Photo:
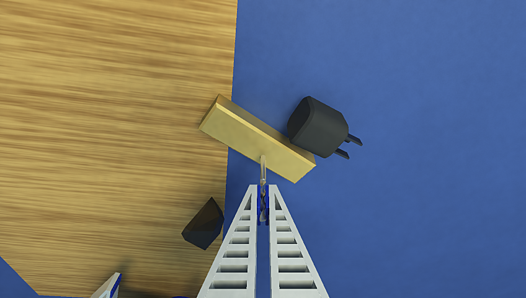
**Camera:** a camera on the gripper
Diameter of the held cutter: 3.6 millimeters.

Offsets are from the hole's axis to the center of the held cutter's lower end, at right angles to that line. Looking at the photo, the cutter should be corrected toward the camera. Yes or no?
No
